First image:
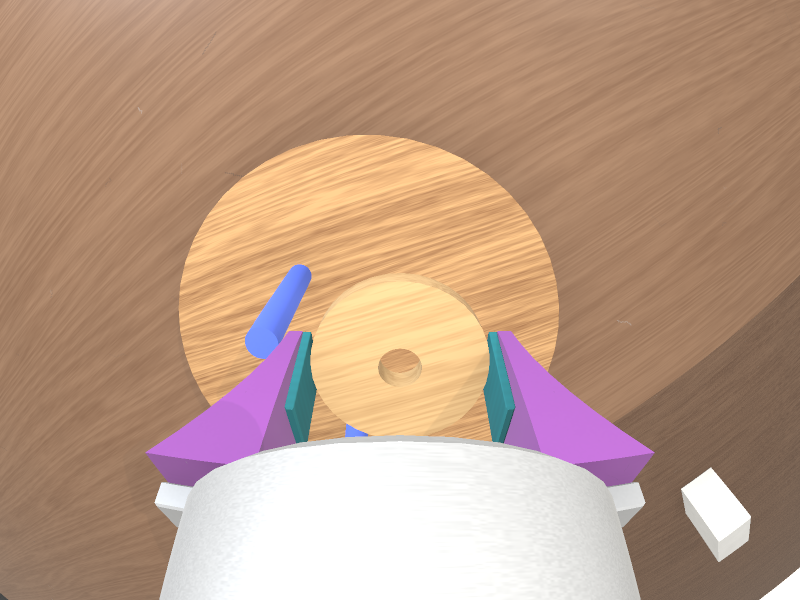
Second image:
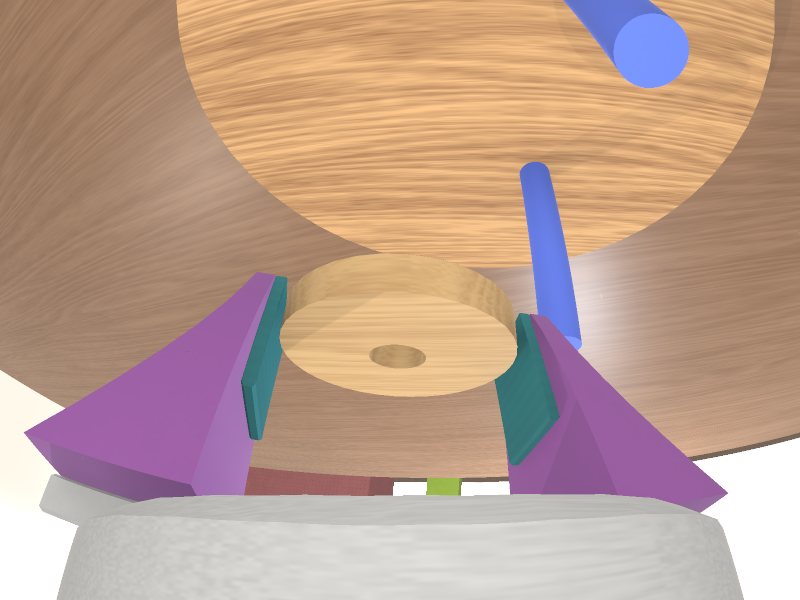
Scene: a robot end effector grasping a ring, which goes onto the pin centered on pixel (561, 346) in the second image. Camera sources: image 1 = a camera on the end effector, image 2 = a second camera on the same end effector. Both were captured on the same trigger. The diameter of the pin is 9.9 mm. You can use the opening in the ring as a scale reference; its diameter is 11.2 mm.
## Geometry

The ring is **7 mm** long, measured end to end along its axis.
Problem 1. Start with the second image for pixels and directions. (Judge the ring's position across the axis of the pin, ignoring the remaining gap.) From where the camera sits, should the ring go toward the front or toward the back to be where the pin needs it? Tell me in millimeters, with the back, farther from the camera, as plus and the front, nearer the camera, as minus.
+16 mm
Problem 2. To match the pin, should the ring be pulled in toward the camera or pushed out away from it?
Pushed out
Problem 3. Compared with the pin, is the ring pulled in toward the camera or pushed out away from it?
Pulled in
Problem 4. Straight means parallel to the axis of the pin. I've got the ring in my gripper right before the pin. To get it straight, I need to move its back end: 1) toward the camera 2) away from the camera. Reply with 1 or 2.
1
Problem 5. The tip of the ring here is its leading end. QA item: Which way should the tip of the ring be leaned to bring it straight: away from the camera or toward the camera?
The tip should be leaned 2° away from the camera.
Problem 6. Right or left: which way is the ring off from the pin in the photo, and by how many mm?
Left, 35 mm
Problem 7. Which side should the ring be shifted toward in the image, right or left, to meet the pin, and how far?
Right, 35 mm
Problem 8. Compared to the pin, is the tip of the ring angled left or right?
Left.
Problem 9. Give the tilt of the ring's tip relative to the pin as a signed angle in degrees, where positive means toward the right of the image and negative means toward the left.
-2°
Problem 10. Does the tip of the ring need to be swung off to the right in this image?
Yes.
